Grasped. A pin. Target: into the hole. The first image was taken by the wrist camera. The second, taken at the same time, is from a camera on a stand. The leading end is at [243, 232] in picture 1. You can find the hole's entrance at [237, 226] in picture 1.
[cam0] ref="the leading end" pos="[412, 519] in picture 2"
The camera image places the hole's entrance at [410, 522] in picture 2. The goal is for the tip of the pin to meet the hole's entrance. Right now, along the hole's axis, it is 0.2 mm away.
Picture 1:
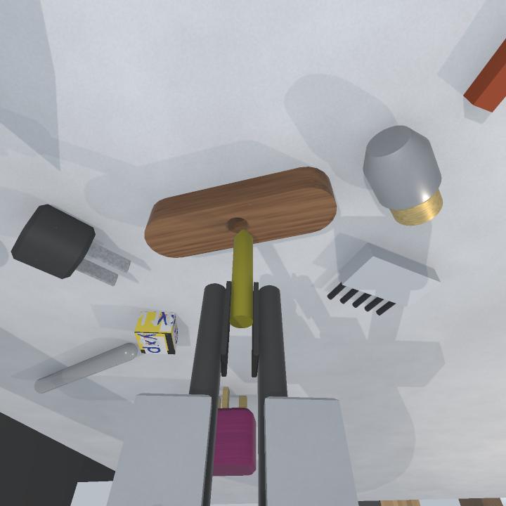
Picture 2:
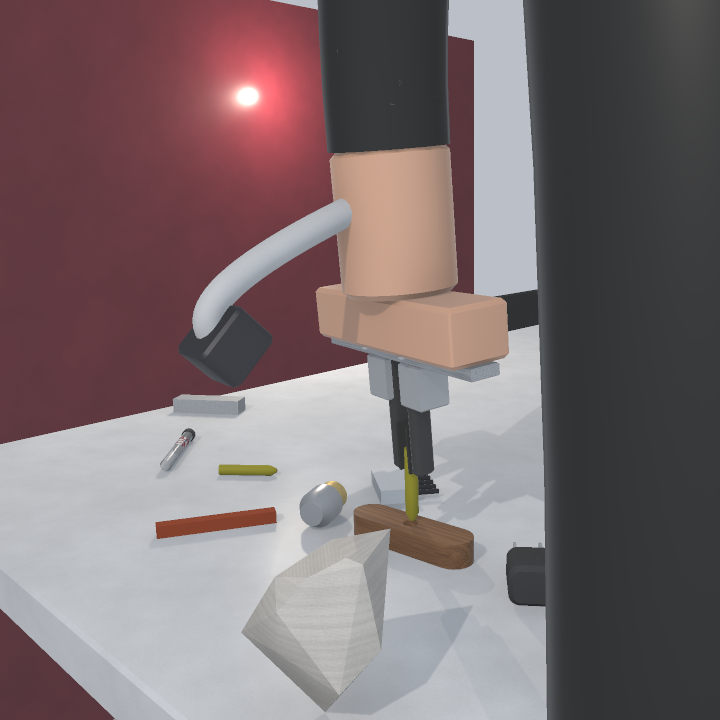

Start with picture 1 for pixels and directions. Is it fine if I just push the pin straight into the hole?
Not yet. Shift the pin 2 mm left and 3 mm to the near side. Then push it straight in.
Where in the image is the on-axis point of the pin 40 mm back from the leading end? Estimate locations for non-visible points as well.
[241, 320]
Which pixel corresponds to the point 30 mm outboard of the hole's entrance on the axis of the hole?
[233, 288]
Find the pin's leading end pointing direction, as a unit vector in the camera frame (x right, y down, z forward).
[0.00, -0.72, 0.70]
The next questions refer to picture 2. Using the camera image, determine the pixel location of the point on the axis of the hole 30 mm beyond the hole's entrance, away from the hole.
[409, 469]
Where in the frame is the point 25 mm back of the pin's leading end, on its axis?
[411, 475]
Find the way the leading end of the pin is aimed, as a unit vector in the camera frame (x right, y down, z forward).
[0.03, 0.98, 0.19]
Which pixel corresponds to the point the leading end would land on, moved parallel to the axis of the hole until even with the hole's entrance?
[412, 520]
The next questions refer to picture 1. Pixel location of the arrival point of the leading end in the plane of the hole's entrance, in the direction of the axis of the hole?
[243, 231]
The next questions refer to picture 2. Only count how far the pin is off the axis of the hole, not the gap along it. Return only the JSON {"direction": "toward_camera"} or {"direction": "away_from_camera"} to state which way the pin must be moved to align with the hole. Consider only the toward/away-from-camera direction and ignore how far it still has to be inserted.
{"direction": "toward_camera"}
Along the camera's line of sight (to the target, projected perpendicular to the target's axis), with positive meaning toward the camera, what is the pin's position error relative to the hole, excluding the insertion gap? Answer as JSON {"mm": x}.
{"mm": -4}
